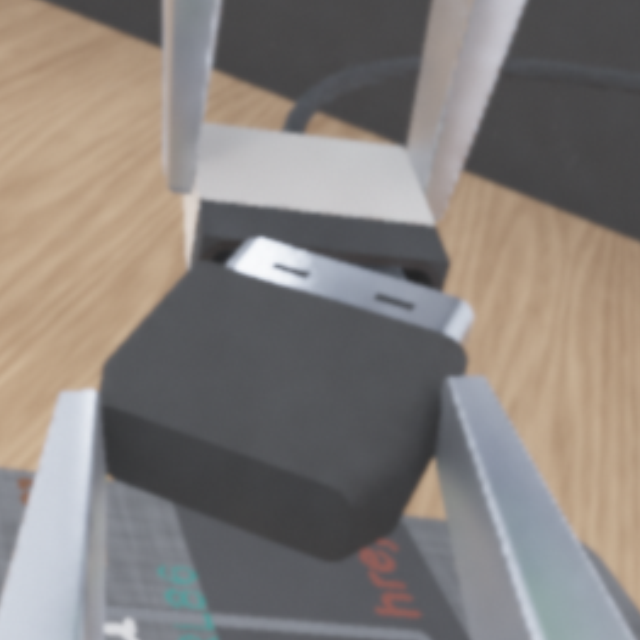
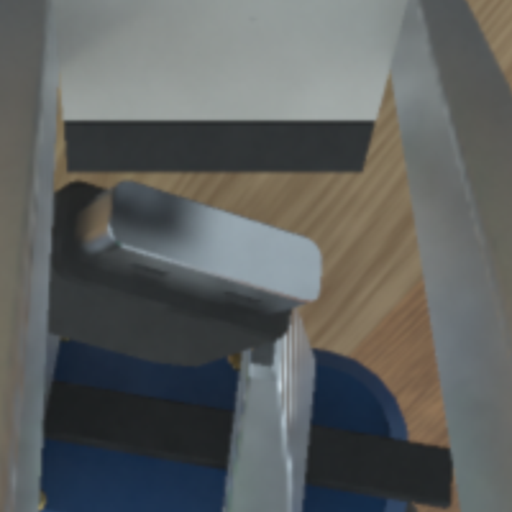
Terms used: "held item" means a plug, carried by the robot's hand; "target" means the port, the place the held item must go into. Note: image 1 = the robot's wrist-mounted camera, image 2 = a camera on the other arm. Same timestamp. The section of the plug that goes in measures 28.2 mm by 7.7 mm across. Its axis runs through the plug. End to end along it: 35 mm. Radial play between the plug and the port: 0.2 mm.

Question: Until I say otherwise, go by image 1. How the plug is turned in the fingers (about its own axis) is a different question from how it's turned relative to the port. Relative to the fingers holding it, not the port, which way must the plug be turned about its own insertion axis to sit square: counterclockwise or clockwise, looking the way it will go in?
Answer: Counterclockwise
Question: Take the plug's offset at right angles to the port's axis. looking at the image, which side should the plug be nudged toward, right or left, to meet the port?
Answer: left
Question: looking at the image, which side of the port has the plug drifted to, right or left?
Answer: right
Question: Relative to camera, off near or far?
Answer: Near
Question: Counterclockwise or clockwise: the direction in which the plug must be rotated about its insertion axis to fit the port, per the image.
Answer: clockwise
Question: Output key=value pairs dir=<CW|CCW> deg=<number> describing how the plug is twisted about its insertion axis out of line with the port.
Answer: dir=CCW deg=6
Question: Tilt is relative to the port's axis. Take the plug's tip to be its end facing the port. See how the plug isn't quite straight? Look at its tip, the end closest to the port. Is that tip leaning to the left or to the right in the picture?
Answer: Right
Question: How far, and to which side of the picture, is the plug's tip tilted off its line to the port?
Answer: 29° to the right
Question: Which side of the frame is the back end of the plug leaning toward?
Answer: Left
